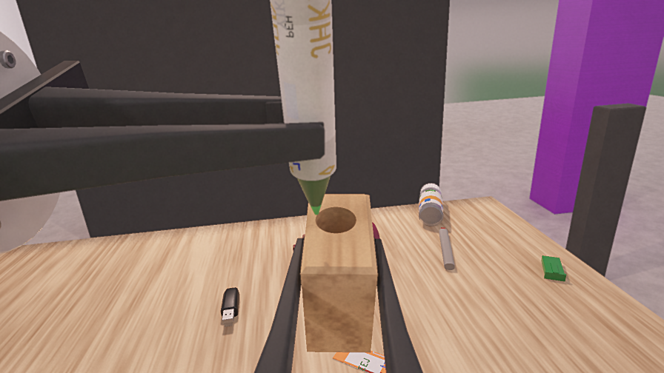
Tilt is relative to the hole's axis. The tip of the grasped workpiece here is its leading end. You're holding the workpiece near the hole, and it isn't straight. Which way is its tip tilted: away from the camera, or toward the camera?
away
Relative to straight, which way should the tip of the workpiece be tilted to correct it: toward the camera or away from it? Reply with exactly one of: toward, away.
toward
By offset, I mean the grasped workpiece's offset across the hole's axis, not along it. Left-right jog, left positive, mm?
-7.1 mm
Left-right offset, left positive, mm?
7.1 mm
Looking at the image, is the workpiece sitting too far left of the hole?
Yes
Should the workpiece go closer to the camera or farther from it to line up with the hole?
Farther
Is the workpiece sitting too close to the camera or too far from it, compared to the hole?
Too close
